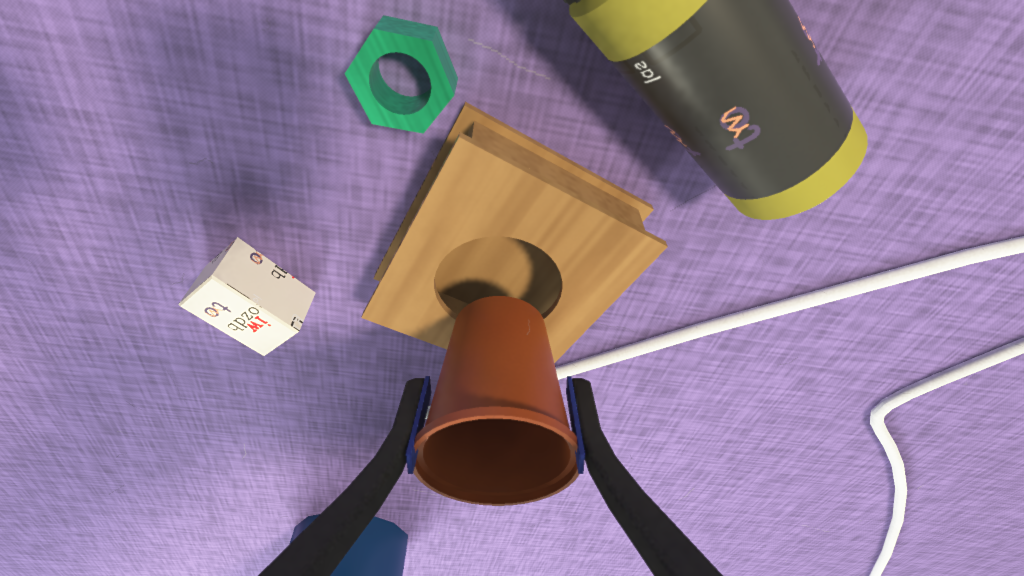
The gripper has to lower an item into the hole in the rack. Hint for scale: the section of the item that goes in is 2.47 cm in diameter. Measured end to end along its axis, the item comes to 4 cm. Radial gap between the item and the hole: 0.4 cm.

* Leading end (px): (499, 329)
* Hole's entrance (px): (498, 288)
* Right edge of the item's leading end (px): (545, 330)
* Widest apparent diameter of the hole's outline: 128 px
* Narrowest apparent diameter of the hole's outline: 96 px
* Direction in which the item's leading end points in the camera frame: [0.00, -0.66, 0.75]
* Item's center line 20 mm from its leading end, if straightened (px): (498, 388)
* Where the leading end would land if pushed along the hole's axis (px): (499, 327)
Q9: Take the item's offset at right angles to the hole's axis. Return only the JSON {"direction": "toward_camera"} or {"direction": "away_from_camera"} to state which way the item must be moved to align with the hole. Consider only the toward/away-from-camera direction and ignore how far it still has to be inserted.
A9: {"direction": "toward_camera"}
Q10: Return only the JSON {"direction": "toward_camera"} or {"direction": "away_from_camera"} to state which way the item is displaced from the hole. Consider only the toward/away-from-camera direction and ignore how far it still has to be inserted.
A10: {"direction": "away_from_camera"}
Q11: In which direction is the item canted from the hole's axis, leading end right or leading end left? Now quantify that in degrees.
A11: 0°
